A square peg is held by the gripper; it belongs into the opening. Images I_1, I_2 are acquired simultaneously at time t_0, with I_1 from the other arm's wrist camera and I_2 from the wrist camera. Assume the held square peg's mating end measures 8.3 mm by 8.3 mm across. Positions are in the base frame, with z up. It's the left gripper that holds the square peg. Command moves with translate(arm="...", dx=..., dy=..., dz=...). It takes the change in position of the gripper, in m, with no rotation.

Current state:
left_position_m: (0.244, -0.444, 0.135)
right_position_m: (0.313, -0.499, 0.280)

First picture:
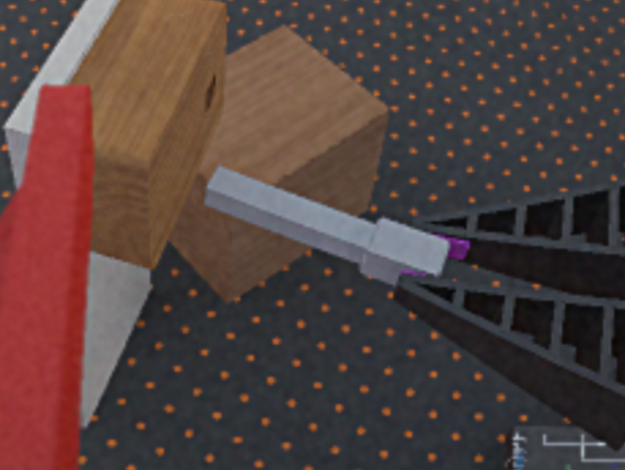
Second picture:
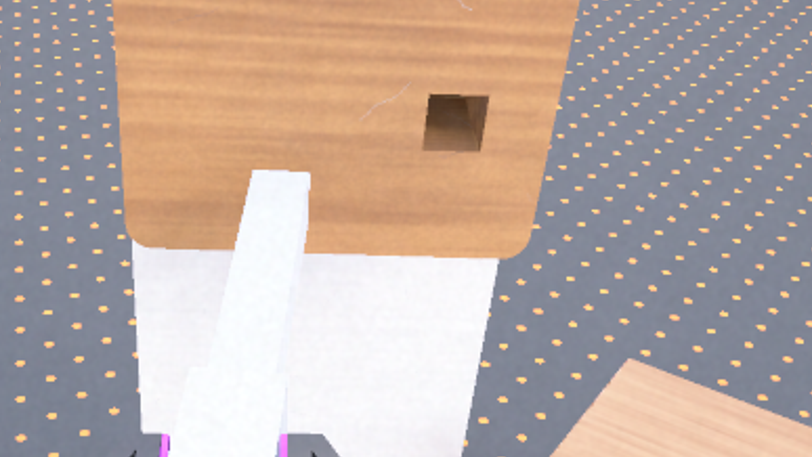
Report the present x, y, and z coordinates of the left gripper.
(0.244, -0.444, 0.135)
